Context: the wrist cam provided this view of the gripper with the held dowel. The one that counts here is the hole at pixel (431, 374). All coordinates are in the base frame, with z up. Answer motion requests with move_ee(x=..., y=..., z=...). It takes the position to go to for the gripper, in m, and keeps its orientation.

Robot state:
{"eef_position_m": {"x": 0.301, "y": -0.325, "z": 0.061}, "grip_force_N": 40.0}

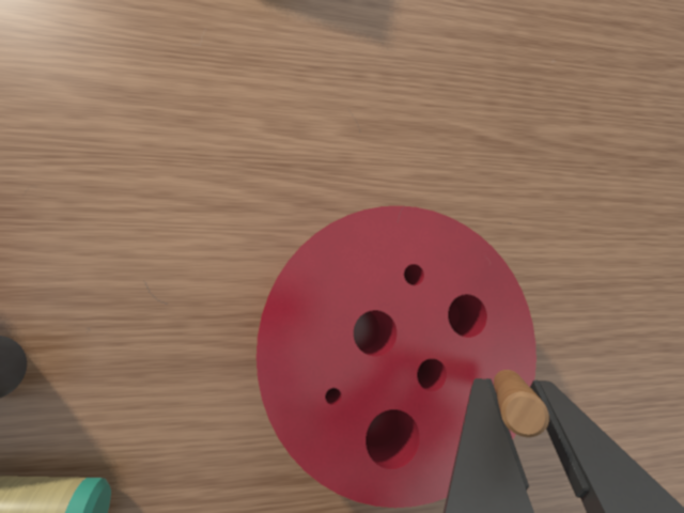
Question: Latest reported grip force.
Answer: 40.0 N

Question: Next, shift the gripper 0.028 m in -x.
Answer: move_ee(x=0.273, y=-0.325, z=0.061)
